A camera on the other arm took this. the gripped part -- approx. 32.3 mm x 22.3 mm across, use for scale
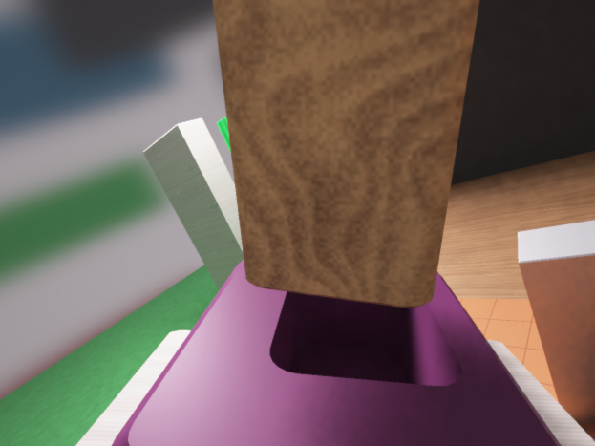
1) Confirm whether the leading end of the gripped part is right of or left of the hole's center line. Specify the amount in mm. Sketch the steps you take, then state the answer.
Leading end at (349, 240), hole at (356, 303)
Gap along the axis ≈ 12.0 mm
Pushed straight in, it lands at (344, 308)
Its miss has a component of 11.7 px left
Scale that way ≈ 5.96 px/mm
Offset = 11.7 / 5.96 = 2.0 mm
=> 2.0 mm left

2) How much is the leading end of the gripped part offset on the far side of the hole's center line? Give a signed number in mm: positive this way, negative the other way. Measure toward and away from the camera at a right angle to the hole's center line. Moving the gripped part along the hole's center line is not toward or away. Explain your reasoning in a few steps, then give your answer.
Leading end at (349, 240), hole at (356, 303)
Gap along the axis ≈ 12.0 mm
Pushed straight in, it lands at (344, 308)
Its miss has a component of 5.9 px toward the camera
Scale that way ≈ 3.09 px/mm
Offset = 5.9 / 3.09 = 1.9 mm
=> -1.9

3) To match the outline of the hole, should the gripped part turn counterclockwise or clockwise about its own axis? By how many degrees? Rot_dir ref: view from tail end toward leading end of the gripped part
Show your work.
Across its leading end, its midline runs from (286, 235) to (419, 246)
Matched to the hole, that would run from (284, 239) to (417, 241)
So it's rolled about 10° clockwise
=> 10° counterclockwise

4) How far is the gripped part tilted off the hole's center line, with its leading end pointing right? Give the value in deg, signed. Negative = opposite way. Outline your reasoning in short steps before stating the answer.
Leading end at (349, 240)
30 mm back along its center line: (356, 13)
If it were straight, that would be at (365, 19)
The difference has a component of 9.1 px left
At about 8.22 px/mm, that's 9.1 / 8.22 = 1.1 mm
Its tail end leans asin(1.1 / 30) = 2° that way, so its leading end points right
=> 2

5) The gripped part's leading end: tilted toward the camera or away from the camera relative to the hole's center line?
away

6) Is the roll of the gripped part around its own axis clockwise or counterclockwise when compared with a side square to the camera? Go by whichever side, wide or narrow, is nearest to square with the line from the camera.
clockwise

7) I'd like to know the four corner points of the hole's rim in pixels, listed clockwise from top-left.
(296, 259), (409, 266), (473, 389), (263, 370)

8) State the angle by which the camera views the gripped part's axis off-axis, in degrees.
64

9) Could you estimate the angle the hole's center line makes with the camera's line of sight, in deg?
60

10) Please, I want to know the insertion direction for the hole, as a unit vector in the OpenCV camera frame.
[-0.03, 0.95, 0.31]

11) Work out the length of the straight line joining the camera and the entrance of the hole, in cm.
5.8 cm

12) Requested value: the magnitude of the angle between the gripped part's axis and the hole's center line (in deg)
6
